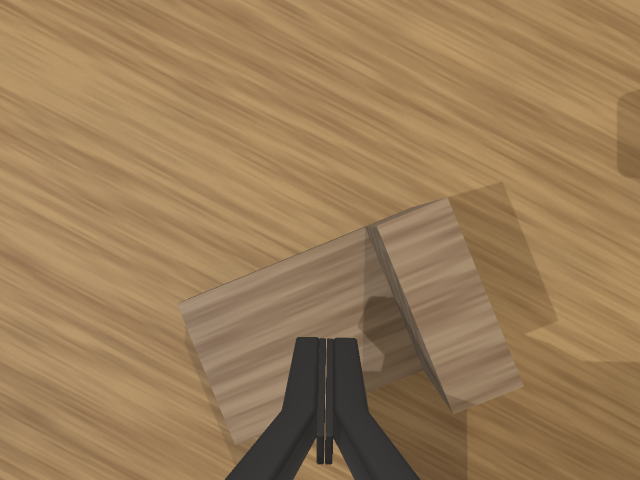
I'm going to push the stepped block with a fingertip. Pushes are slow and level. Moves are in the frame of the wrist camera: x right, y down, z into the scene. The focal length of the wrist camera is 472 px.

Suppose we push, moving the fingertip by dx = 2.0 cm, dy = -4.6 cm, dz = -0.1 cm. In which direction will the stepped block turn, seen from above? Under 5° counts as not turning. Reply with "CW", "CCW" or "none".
CW

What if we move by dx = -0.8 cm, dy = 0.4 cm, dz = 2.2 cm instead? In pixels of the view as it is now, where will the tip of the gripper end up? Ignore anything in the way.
[300, 348]
